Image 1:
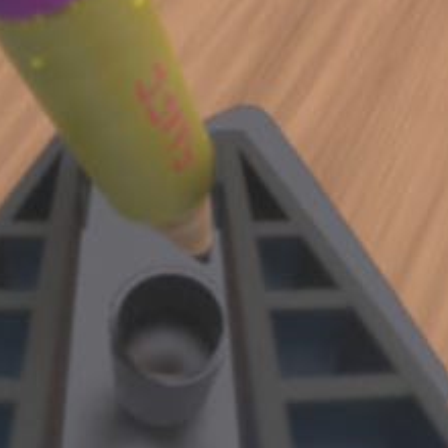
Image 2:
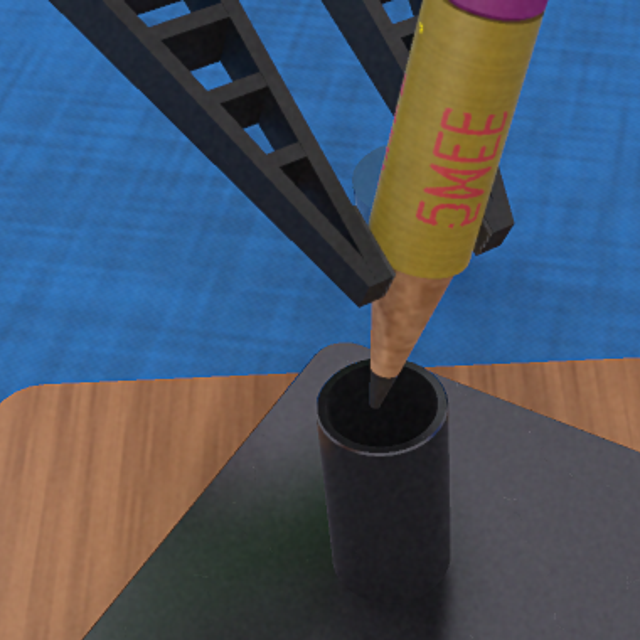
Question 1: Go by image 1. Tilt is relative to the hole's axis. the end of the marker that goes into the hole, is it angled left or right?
right

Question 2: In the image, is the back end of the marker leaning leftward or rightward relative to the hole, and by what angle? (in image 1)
Leftward, 16°

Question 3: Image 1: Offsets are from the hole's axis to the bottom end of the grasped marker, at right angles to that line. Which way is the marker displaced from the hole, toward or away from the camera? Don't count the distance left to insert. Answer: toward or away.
away

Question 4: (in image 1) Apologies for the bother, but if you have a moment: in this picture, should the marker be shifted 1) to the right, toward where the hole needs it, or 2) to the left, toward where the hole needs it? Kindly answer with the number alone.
2
